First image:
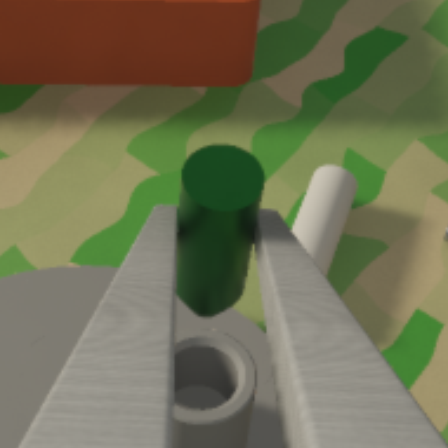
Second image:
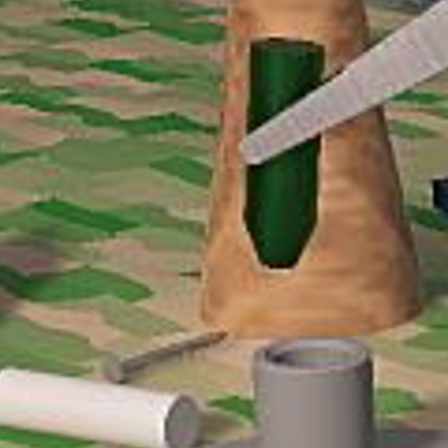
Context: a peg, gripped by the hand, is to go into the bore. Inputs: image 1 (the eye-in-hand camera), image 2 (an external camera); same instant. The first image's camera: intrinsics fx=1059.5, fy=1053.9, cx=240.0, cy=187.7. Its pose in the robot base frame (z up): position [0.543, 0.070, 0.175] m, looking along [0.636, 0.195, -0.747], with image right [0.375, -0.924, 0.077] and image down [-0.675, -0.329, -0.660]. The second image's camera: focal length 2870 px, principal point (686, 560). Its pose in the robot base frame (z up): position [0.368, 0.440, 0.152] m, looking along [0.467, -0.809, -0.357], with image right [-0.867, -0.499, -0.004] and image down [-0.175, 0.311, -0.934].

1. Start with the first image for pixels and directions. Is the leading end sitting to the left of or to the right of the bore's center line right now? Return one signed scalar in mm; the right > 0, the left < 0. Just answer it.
-0.4
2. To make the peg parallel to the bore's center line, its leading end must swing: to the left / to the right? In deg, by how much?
1 degree right
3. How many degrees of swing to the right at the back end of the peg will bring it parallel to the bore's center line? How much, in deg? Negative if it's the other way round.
-1
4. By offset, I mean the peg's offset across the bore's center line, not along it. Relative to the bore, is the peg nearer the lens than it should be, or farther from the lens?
Farther
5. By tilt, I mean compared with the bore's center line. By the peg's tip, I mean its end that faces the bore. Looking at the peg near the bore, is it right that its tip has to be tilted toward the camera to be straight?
Yes
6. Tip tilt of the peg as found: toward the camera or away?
As found, the tip is tilted 5° away from the camera.
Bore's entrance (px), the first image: (201, 373)
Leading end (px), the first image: (206, 302)
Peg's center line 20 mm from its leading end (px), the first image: (215, 233)
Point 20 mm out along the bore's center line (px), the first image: (208, 303)
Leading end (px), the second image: (278, 264)
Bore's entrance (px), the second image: (311, 352)
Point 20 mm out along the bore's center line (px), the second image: (305, 226)
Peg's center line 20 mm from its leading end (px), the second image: (283, 135)
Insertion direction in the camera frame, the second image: [0.00, 0.93, 0.36]
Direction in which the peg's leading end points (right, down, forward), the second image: [-0.09, 0.93, 0.35]
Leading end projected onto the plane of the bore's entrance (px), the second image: (283, 351)
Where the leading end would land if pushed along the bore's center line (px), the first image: (201, 350)
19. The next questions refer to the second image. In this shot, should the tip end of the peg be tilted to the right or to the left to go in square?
It should be tilted to the right.
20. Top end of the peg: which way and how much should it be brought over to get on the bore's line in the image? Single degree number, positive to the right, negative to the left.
-5°
